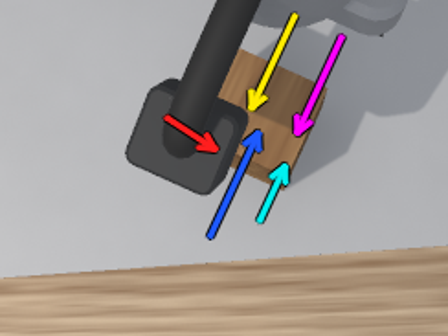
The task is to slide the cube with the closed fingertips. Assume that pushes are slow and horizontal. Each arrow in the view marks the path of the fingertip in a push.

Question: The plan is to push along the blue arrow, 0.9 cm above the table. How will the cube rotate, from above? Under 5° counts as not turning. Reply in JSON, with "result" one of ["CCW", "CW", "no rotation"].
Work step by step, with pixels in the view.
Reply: The push goes from (210, 236) to (258, 133).
In the view, it goes mostly up.
The center of mass is at (261, 121). Projected to the push's height, it's at (260, 126).
The push's line passes through the center of mass.
Pushing up, through the center of mass, slides it with almost no turn.
Answer: {"result": "no rotation"}
